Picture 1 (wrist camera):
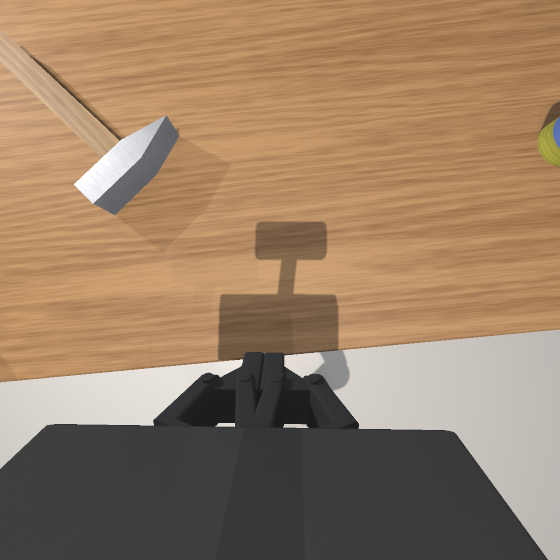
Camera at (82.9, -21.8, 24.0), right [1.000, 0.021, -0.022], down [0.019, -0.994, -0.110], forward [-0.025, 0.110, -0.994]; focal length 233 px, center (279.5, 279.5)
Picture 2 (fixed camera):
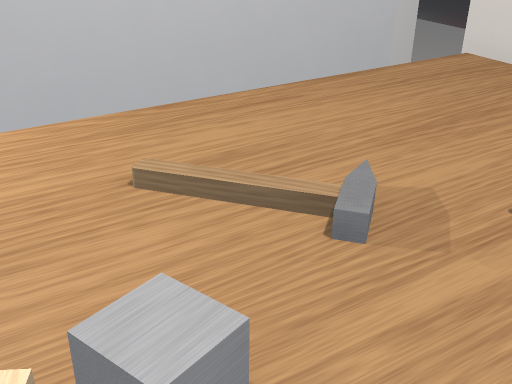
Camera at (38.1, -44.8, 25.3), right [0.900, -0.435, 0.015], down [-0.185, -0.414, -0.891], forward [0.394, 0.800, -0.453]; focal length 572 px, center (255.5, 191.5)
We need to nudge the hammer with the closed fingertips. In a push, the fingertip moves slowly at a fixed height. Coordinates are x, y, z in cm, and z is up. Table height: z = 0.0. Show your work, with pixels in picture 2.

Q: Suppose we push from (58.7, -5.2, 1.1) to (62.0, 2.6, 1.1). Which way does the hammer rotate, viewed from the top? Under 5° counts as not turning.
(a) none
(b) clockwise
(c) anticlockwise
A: Center of mass: (342, 200)
Path: (267, 207) to (261, 167)
Looking along the push, its line passes 6.8 cm left of the center of mass.
Pushing on the left turns it clockwise.
Answer: b
